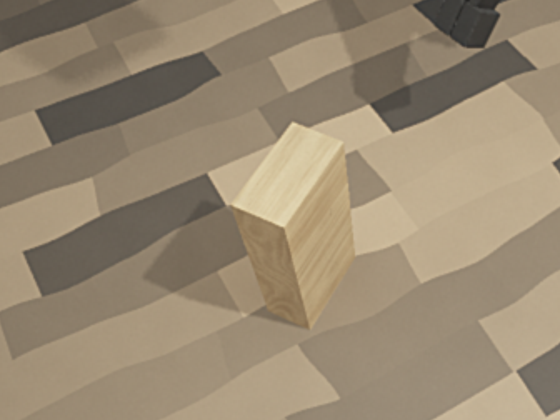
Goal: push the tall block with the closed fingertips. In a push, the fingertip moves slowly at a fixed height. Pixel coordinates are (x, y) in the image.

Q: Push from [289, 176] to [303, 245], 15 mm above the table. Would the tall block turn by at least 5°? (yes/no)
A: yes
